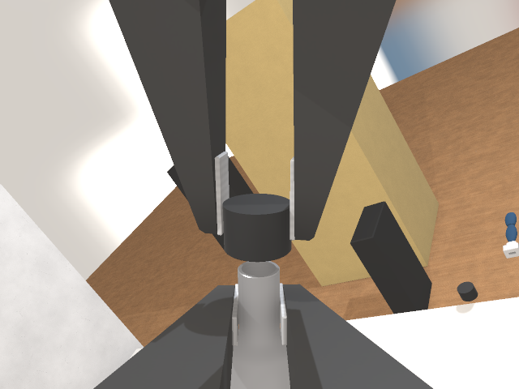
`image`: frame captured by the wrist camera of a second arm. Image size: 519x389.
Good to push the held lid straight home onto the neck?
Yes. It's lined up and straight, so guide it straight on.
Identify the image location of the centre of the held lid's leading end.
(257, 248)
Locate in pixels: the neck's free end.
(258, 268)
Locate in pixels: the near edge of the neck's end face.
(258, 277)
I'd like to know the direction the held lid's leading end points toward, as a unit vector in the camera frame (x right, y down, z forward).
[0.01, 0.96, 0.29]
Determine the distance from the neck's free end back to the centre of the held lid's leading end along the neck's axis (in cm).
0.53 cm
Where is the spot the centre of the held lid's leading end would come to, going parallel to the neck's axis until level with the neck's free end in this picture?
(258, 267)
